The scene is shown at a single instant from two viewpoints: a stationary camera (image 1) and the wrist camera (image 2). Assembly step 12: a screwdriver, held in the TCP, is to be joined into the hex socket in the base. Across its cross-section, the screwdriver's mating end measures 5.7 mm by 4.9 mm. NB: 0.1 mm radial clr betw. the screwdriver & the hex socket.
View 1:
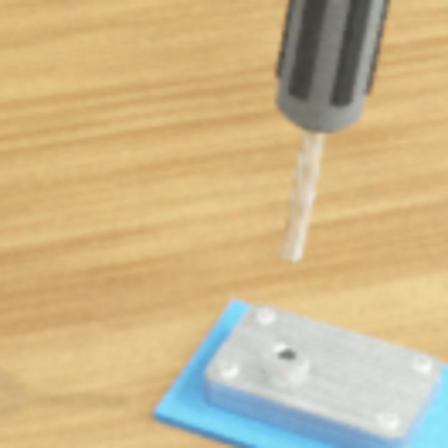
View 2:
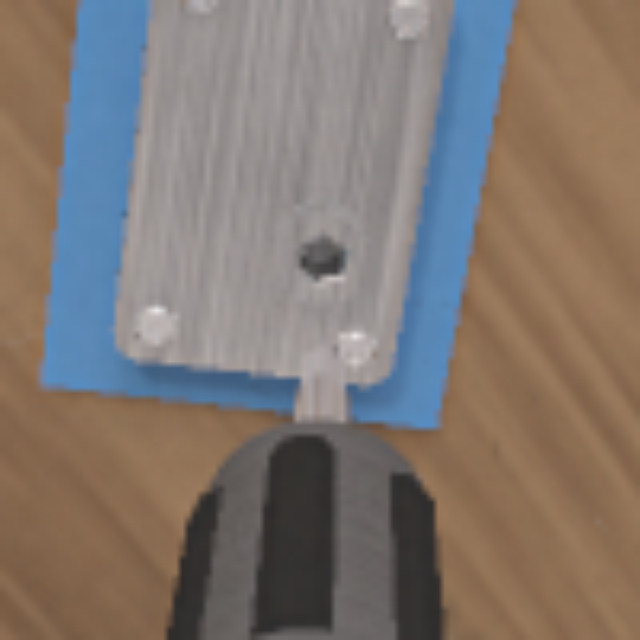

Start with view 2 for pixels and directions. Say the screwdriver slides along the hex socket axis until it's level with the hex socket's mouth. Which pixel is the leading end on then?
(309, 276)

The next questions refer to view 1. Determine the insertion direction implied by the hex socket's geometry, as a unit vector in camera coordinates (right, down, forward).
[0.02, 0.79, 0.62]

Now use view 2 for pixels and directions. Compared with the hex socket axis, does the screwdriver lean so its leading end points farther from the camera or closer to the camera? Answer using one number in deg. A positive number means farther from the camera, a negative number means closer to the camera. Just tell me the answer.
4

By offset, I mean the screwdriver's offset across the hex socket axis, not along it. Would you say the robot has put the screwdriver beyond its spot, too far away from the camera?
Yes

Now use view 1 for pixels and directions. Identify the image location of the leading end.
(290, 256)

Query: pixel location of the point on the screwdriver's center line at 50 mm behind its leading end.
(321, 89)

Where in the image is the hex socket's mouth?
(286, 352)

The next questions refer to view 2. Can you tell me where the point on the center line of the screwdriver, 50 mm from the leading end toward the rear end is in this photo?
(315, 548)

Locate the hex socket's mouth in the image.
(322, 260)

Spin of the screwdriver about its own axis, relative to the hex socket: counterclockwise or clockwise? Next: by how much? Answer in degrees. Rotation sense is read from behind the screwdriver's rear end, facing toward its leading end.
Hard to tell from this view: probably between 7° clockwise and 29° counterclockwise. I'd look again from closer, or from another side.

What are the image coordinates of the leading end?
(323, 368)

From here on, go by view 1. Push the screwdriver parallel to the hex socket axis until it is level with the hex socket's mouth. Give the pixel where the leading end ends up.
(280, 347)

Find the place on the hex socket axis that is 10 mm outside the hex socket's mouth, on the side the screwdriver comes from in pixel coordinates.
(290, 323)

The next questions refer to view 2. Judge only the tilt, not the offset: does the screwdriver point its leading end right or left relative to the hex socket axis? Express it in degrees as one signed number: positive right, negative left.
4

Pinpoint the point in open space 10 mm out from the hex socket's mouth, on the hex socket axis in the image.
(327, 288)

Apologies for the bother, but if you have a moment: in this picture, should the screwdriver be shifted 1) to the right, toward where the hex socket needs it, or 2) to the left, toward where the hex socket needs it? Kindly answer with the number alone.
1

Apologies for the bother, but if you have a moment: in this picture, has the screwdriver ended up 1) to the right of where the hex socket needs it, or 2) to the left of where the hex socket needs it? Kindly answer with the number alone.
2
